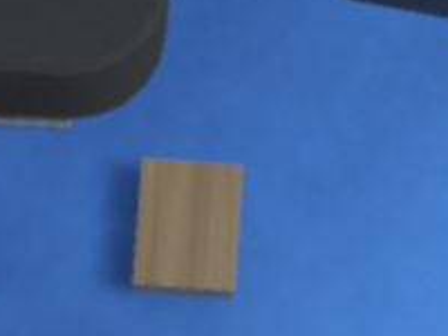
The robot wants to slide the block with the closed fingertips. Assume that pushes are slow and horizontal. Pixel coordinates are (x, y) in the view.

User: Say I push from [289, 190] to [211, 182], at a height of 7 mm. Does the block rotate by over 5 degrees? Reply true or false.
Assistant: true
